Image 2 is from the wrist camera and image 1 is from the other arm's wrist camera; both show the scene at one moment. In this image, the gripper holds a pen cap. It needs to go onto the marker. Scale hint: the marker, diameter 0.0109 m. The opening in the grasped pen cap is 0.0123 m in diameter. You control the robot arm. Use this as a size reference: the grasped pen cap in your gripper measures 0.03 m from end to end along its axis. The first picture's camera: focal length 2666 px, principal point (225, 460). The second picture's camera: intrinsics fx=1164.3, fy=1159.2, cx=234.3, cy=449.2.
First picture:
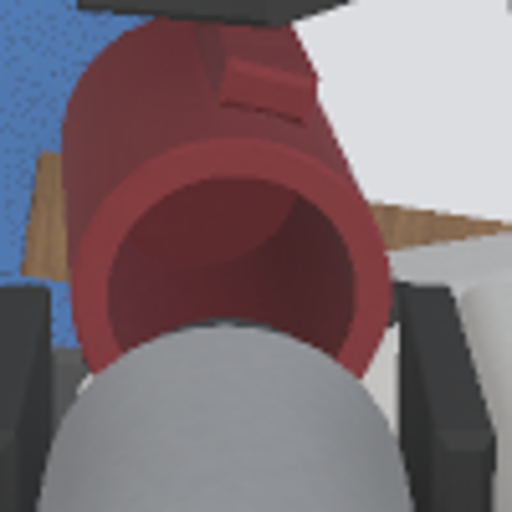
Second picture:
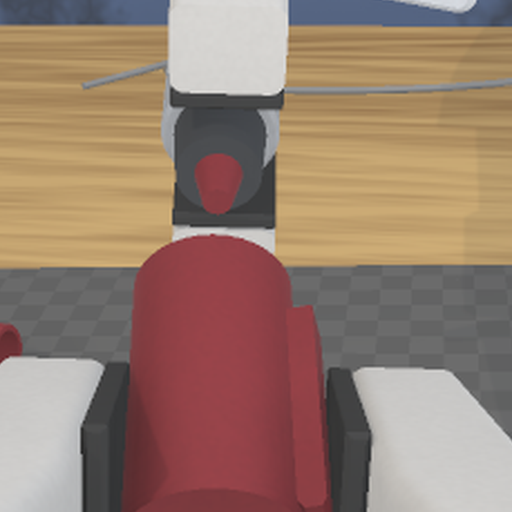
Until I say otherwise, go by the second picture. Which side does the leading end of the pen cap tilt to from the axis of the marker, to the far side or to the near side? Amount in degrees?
4.2° to the near side
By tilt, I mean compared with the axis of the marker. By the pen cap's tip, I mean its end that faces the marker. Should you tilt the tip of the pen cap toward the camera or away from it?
away
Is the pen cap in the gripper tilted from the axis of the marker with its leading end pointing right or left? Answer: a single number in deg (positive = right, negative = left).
-2.0
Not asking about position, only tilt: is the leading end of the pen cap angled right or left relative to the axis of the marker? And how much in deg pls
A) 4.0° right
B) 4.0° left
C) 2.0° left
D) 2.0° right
C
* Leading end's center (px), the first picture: (232, 297)
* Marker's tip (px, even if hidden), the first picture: (225, 392)
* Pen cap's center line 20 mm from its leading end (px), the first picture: (204, 190)
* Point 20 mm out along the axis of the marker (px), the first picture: (225, 272)
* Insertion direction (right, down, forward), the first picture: [0.00, 0.33, -0.95]
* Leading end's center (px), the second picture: (212, 292)
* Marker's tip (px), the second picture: (217, 202)
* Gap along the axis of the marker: 16 mm
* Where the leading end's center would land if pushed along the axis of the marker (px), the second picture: (216, 199)
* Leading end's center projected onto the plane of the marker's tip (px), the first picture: (233, 394)
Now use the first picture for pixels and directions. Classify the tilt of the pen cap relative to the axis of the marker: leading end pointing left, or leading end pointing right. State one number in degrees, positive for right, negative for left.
4.2
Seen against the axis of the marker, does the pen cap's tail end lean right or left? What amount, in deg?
4.2° left
